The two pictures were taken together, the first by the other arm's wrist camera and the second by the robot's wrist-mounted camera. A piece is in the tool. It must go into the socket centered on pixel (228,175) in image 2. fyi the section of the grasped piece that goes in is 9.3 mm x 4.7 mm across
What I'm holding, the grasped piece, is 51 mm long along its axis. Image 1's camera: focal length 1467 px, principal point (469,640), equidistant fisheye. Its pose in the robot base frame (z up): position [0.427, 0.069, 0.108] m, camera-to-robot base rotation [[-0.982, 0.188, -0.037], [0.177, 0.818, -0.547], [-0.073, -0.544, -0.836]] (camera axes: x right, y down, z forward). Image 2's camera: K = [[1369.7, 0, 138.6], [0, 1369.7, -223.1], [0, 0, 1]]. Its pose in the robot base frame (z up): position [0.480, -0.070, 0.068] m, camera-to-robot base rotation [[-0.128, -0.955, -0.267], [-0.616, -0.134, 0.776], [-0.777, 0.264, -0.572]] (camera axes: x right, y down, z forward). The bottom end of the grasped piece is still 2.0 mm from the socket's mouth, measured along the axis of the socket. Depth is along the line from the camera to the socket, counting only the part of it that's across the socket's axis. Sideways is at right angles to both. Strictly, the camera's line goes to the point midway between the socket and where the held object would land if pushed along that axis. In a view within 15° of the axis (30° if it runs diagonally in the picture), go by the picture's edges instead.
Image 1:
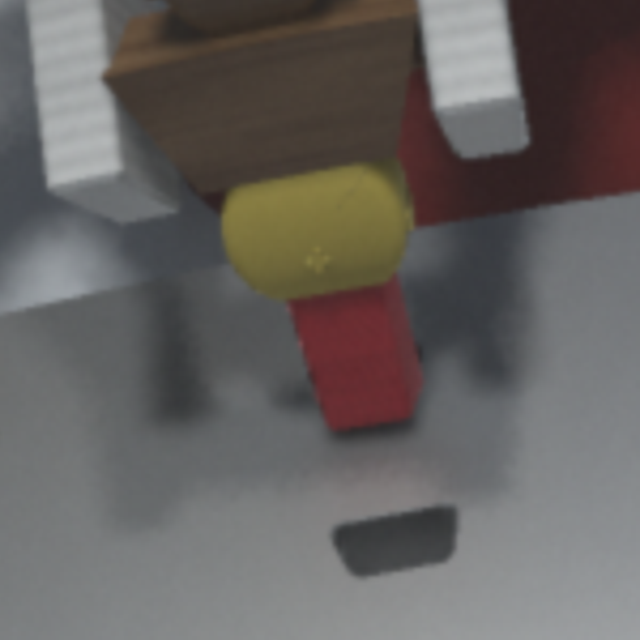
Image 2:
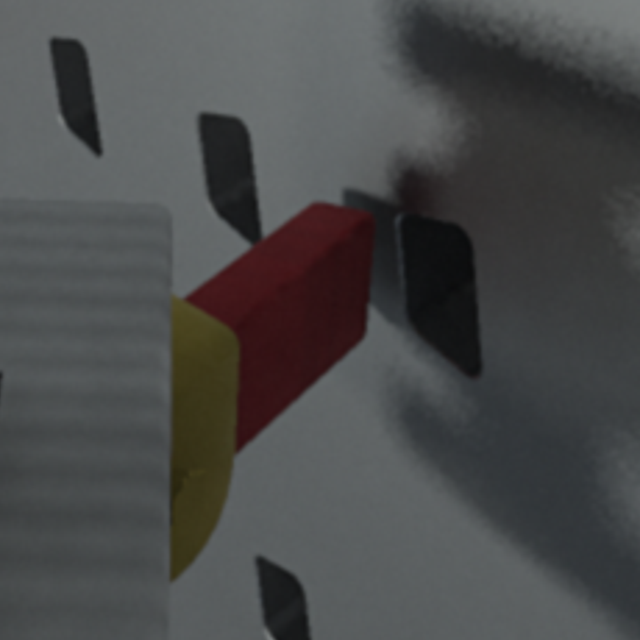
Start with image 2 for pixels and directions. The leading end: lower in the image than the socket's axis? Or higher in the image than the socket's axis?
Lower
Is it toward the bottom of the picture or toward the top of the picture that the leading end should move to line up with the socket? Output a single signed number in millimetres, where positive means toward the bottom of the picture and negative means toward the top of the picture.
-8.4
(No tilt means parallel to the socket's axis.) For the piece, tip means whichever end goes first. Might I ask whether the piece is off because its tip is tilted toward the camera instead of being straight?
No
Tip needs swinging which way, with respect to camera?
Toward the camera.
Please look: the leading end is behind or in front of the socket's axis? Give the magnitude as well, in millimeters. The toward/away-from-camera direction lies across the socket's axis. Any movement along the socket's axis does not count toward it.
In front, 9.8 mm
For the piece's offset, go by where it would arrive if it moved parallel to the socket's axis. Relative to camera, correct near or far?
Far
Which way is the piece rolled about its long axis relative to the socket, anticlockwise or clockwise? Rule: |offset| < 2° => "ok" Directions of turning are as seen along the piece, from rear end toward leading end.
Clockwise
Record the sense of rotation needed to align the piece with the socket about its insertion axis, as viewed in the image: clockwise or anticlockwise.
anticlockwise
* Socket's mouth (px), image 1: (397,540)
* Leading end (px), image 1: (370,407)
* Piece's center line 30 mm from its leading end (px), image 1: (283,95)
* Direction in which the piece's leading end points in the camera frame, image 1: [0.17, 0.65, 0.74]
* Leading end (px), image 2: (341,261)
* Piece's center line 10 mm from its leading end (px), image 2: (241,342)
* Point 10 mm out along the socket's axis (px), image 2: (116,240)
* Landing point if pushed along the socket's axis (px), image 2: (363,246)
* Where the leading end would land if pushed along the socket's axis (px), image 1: (373,423)
